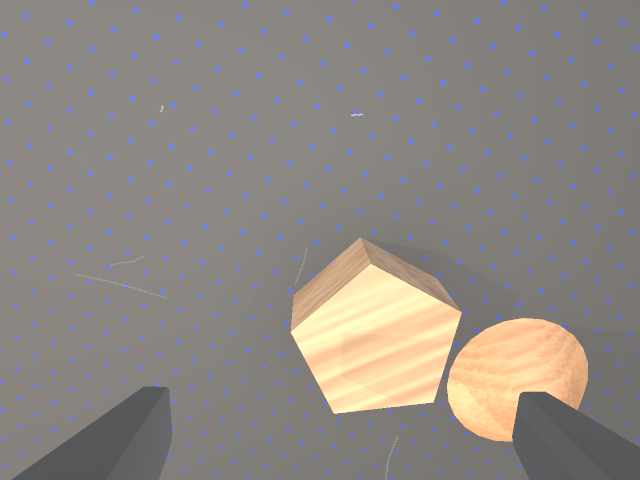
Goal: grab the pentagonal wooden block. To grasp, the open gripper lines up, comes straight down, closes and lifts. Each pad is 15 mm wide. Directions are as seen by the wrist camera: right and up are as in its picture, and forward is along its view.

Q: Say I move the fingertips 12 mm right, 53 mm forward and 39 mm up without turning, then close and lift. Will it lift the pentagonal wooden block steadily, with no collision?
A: No.
